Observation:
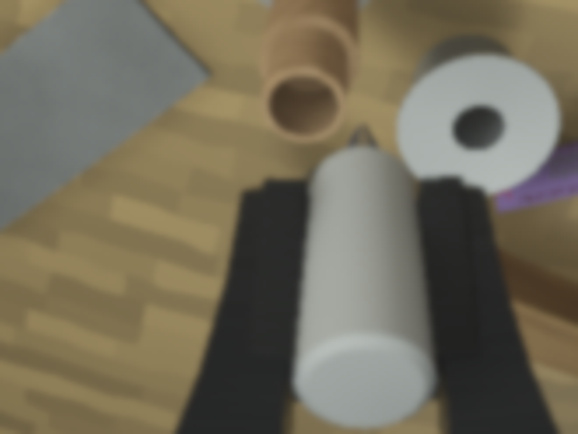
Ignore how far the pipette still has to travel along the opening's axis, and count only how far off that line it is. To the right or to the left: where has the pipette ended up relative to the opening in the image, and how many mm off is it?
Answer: To the right, 9.2 mm
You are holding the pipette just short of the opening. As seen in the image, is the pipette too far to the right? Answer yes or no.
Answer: Yes
